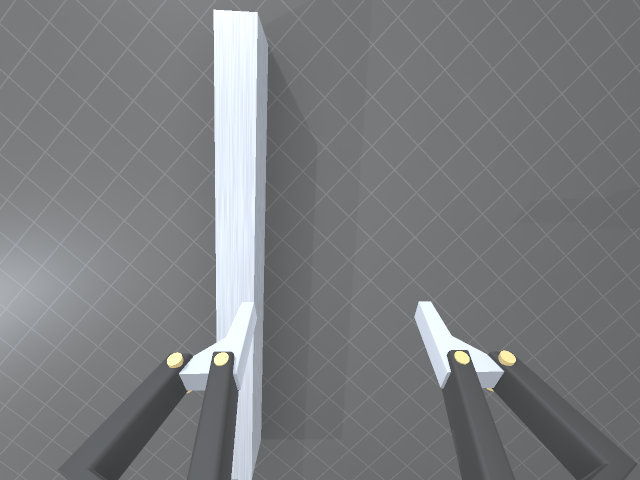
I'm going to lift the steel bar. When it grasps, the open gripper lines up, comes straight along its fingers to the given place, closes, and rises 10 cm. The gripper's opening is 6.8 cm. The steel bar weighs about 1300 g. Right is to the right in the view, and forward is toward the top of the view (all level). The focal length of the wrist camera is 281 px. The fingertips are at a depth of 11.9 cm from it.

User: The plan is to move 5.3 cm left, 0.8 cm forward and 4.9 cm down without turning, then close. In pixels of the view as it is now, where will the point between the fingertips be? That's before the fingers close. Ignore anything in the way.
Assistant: [240, 264]

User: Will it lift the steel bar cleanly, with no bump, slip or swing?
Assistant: Yes.

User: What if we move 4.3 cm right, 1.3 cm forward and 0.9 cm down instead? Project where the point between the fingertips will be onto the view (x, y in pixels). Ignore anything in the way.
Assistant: [430, 274]

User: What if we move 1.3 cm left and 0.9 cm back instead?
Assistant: [305, 330]
